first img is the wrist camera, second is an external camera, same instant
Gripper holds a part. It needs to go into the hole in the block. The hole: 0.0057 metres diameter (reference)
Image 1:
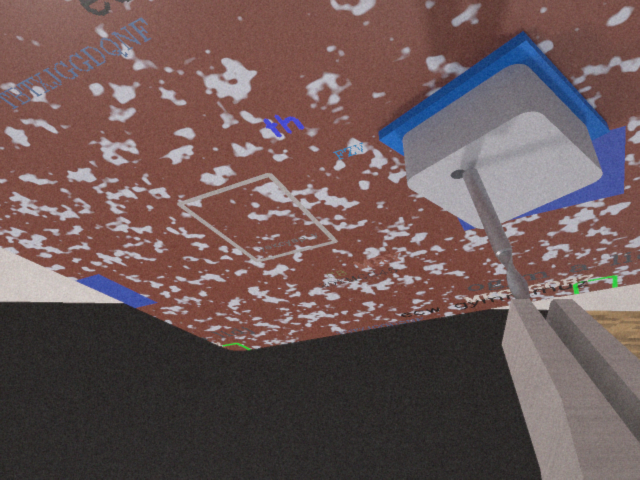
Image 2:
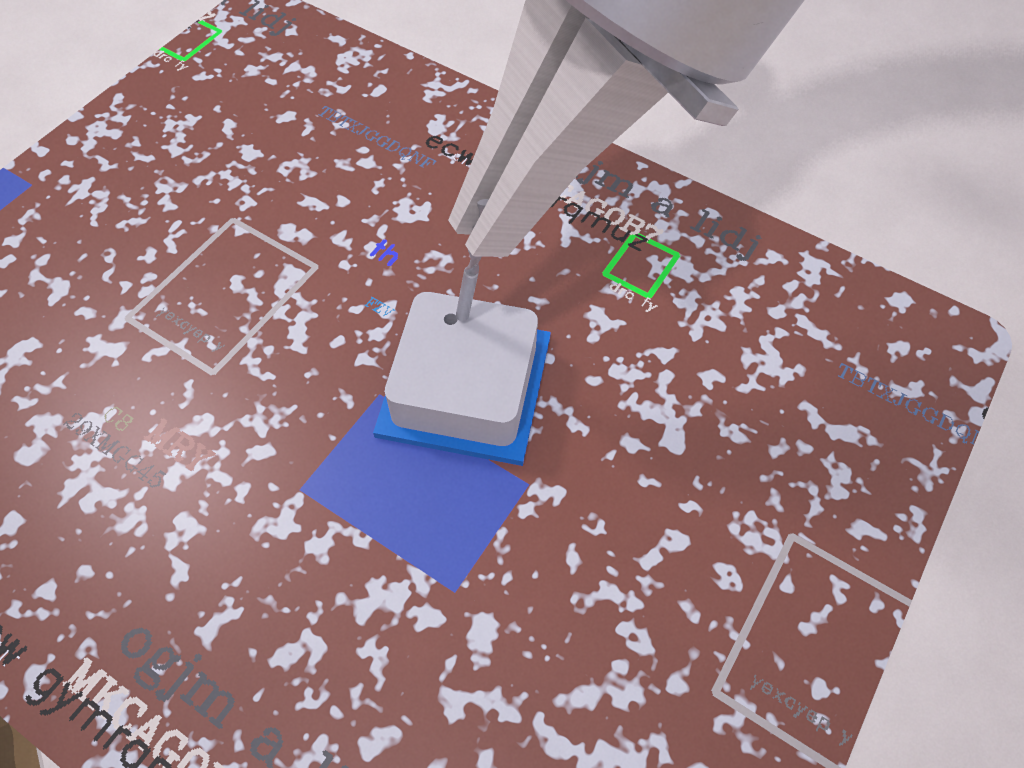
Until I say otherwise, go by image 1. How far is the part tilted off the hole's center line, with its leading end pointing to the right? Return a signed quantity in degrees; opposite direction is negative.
-10

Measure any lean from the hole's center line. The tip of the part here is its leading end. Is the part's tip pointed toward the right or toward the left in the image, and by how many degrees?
Toward the left, 10°

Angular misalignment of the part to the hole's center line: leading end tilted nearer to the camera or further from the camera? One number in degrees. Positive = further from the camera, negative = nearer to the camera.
+1

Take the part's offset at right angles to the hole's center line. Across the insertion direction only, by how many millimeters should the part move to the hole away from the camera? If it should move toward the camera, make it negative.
+3 mm

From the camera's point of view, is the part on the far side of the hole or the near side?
The near side

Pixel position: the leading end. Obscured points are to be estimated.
(469, 172)

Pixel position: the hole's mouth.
(458, 174)

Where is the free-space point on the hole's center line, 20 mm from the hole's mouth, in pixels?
(466, 221)

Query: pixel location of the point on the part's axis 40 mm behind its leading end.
(511, 269)

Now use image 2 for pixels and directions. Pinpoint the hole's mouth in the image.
(450, 319)

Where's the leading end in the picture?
(462, 316)

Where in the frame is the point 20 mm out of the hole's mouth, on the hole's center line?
(447, 289)

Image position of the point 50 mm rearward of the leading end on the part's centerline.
(476, 247)

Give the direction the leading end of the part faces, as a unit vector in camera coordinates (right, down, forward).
[-0.15, 0.40, 0.90]

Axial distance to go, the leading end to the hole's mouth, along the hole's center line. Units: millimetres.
2 mm

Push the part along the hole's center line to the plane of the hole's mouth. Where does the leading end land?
(462, 319)

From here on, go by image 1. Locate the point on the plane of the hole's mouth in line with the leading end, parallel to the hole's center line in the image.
(468, 167)

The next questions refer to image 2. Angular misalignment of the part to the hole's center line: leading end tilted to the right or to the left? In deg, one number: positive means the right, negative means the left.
-7

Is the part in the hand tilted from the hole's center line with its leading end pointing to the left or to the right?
Left
